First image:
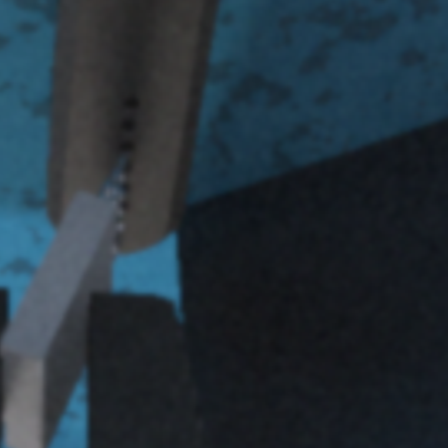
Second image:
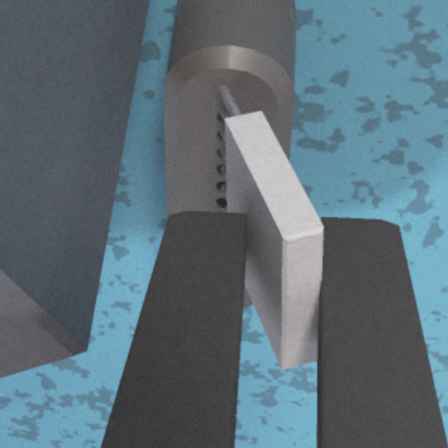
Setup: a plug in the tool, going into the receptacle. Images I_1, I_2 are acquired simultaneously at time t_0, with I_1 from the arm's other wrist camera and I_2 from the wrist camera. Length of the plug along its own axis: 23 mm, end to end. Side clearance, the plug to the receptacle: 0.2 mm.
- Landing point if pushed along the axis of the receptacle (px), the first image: (120, 192)
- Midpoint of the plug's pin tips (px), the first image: (120, 199)
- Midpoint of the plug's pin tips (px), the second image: (224, 139)
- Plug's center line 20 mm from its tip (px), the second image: (291, 280)
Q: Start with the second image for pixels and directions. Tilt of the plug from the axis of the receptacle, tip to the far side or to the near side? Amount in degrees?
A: Far side, 8°
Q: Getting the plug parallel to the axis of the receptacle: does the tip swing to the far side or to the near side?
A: Near side
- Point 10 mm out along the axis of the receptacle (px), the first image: (127, 241)
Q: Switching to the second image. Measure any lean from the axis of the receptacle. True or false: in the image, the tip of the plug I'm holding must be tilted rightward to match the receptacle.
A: True
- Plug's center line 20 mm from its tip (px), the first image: (35, 378)
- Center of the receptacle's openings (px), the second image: (223, 162)
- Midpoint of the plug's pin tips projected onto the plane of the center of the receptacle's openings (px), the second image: (225, 132)
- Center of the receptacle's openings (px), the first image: (125, 158)
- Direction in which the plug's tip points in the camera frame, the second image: [-0.29, -0.54, 0.79]
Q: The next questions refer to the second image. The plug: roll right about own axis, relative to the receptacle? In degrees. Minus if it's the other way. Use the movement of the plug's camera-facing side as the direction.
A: -1
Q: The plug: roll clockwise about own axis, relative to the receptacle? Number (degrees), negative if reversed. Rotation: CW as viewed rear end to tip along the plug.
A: -1
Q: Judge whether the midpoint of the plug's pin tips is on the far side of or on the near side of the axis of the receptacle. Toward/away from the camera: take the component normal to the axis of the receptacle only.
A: Near side
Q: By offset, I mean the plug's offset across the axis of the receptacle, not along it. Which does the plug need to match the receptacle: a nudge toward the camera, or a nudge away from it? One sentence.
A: It needs a nudge away from the camera.
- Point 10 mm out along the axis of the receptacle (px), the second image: (216, 237)
